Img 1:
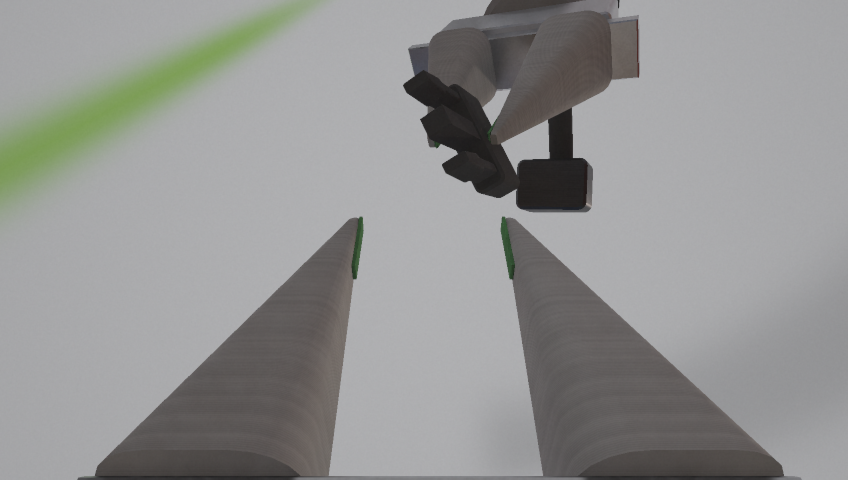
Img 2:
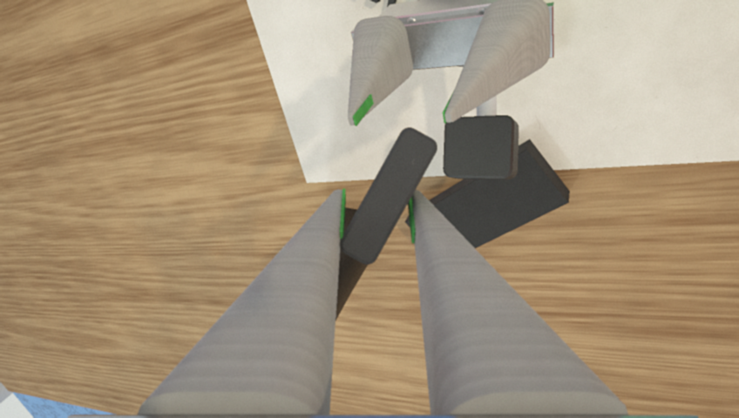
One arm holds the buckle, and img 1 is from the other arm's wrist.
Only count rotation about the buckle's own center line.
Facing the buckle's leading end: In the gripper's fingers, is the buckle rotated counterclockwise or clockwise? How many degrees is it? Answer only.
counterclockwise, 29°
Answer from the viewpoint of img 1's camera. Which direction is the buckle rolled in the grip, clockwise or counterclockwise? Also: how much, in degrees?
counterclockwise, 29°
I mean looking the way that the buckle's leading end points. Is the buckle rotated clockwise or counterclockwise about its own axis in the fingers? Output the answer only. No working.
clockwise
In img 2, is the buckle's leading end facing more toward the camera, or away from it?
away
